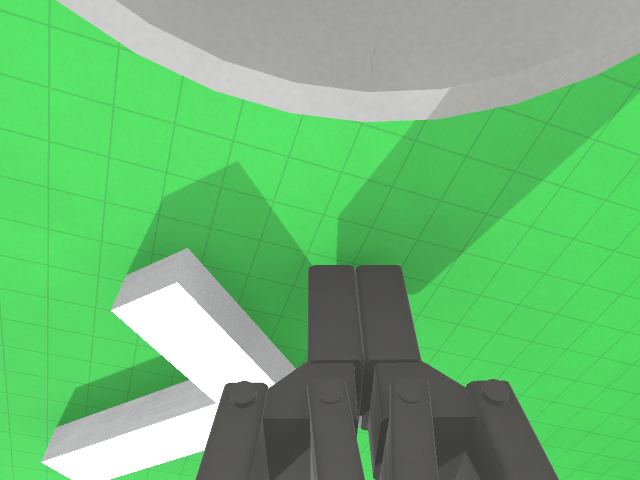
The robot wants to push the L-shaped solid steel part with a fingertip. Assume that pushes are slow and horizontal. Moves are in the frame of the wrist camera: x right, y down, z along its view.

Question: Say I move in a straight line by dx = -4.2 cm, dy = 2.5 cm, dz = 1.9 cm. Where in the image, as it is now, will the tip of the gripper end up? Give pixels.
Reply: [201, 382]

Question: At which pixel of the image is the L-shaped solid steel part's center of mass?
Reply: [182, 396]

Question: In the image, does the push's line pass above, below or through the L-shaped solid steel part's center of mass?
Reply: Through it

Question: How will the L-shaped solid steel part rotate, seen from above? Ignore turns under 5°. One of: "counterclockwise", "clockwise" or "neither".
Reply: neither

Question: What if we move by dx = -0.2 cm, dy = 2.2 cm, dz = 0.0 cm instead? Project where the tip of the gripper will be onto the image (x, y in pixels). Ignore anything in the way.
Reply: [345, 390]

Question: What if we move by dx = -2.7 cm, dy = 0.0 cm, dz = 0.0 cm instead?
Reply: [245, 302]
